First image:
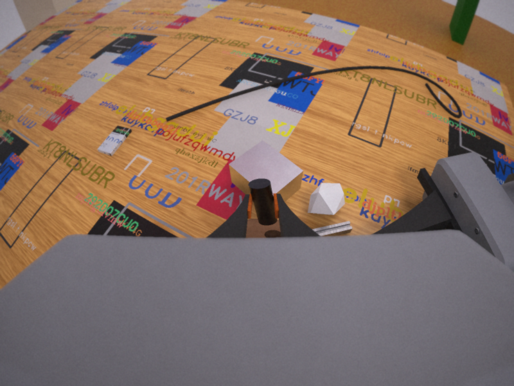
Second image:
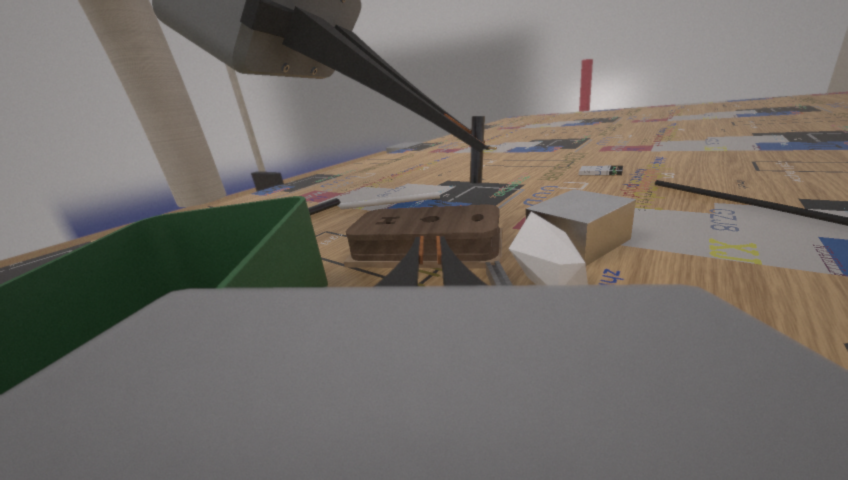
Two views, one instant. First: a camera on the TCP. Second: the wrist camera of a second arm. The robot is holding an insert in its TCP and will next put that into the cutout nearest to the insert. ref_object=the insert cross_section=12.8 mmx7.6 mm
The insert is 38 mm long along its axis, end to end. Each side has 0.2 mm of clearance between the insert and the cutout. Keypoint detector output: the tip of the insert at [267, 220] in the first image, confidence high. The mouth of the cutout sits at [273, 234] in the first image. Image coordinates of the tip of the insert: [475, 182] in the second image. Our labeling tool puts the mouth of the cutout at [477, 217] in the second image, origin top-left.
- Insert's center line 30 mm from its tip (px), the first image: [261, 192]
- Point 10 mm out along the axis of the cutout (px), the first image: [273, 228]
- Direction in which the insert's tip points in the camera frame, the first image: [0.16, 0.63, 0.76]
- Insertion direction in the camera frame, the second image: [0.12, 0.92, 0.38]
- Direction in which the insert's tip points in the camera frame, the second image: [0.01, 0.96, 0.27]
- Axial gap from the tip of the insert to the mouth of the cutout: 21.5 mm
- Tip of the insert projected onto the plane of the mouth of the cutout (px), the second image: [477, 215]
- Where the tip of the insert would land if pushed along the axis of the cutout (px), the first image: [267, 234]
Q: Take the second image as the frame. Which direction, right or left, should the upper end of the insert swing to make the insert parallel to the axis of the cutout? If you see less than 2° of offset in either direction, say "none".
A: Left
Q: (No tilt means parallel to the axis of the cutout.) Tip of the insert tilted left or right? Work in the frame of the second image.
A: Left
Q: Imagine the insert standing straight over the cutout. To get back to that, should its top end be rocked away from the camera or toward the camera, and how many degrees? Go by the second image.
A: Toward the camera, 7 degrees.
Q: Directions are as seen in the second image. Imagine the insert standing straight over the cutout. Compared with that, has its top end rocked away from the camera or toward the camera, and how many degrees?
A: Away from the camera, 7 degrees.
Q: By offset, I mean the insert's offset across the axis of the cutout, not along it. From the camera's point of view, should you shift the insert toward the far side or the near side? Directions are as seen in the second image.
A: The near side
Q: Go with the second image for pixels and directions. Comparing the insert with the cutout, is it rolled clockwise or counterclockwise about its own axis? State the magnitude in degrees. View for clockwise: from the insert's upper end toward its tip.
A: Counterclockwise, 4°
